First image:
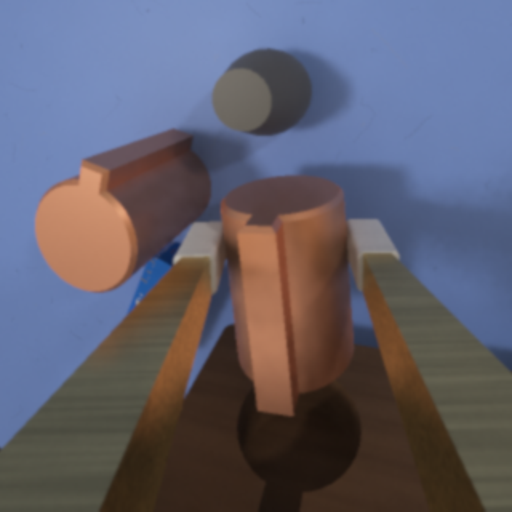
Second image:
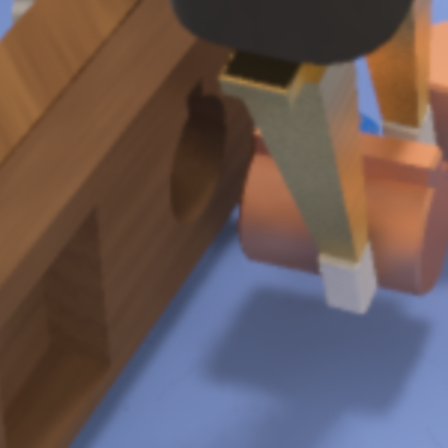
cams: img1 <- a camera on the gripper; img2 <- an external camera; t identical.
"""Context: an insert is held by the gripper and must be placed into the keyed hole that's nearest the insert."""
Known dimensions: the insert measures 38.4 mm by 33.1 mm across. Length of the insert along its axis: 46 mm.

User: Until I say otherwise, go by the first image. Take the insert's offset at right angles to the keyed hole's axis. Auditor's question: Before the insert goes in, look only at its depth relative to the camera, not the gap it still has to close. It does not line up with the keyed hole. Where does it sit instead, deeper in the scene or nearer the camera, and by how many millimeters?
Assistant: Deeper in the scene, 9 mm
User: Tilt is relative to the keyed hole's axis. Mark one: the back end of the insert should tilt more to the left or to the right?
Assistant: right
